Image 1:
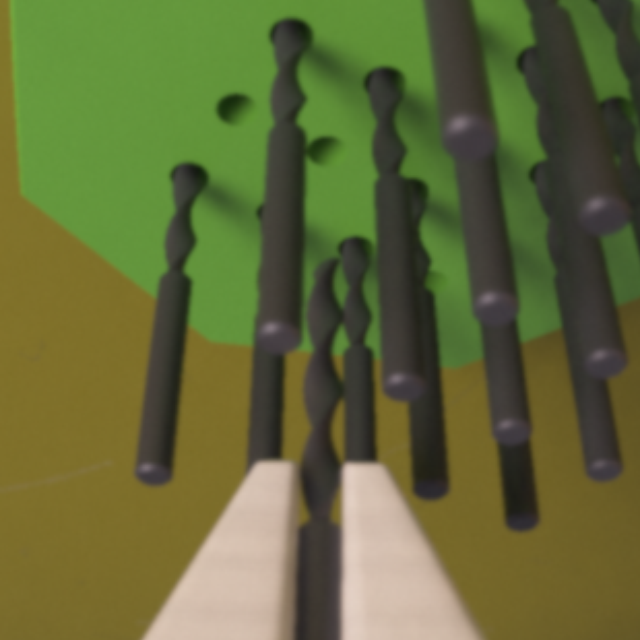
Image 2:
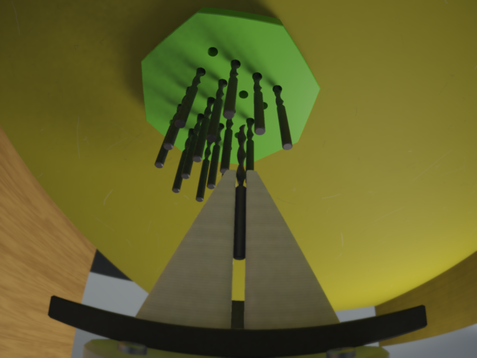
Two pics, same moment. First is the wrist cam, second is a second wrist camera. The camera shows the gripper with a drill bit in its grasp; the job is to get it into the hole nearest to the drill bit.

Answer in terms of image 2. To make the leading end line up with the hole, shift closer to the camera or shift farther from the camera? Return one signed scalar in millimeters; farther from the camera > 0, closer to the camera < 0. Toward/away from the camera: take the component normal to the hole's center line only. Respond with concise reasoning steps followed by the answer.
Image 2: leading end at [242, 126], hole at [243, 94]
Image 1: leading end at [326, 267], hole at [326, 151]
Let g be the gap along the axis, d the offset away from image 2's camera, and s the offset to the right in image 2
s ≈ 0.2 mm
In image 2 it looks 11.9 mm out along the axis: 0.49 g + 0.87 d = 11.9
In image 1 it looks 9.9 mm out along the axis: 0.64 g - 0.76 d - 0.03 s = 9.9
Solving: g = 19.0 mm, d = 3.0 mm
Answer: -3.0

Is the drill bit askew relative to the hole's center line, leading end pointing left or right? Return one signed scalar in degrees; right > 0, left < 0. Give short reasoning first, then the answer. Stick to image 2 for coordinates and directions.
Leading end at [242, 126]
30 mm back along its center line: [240, 198]
If it were straight, that would be at [239, 193]
The difference has a component of 1.8 px right
At about 3.54 px/mm, that's 1.8 / 3.54 = 0.5 mm
Its back end leans asin(0.5 / 30) = 1° that way, so its leading end points left
Answer: -1

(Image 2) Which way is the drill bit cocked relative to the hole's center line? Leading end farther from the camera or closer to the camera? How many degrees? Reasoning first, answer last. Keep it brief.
If it were straight, the drill bit would be seen about 37° from end-on
It's seen about 42° from end-on
Its back end leans 42 - 37 = 5° farther from the camera, so its leading end points closer to the camera
Answer: closer, 5 deg
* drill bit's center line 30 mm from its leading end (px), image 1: [319, 574]
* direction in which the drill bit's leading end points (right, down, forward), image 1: [0.03, -0.82, 0.58]
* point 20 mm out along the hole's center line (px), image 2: [242, 122]
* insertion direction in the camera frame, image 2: [0.04, -0.76, 0.64]
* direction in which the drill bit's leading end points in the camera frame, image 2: [0.03, -0.82, 0.58]
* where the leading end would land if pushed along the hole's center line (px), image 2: [243, 100]
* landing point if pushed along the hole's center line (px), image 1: [326, 128]
